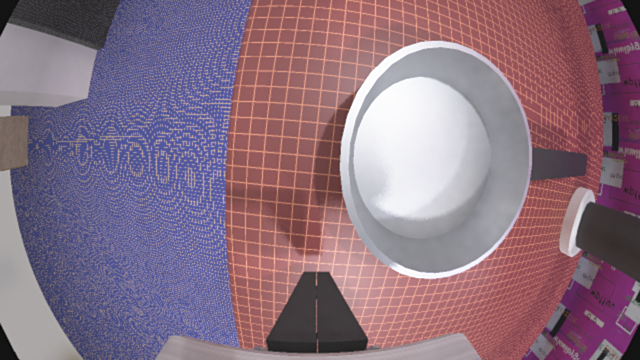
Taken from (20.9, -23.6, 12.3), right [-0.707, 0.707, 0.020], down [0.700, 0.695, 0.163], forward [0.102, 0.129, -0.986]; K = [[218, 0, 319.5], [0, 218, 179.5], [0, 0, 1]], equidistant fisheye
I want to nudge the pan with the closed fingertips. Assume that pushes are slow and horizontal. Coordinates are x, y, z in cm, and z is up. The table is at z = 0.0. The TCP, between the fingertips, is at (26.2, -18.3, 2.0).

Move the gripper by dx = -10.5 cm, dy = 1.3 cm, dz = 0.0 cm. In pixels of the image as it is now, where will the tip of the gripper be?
(463, 167)

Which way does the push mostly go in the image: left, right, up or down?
right

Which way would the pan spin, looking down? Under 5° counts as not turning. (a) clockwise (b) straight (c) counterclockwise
b
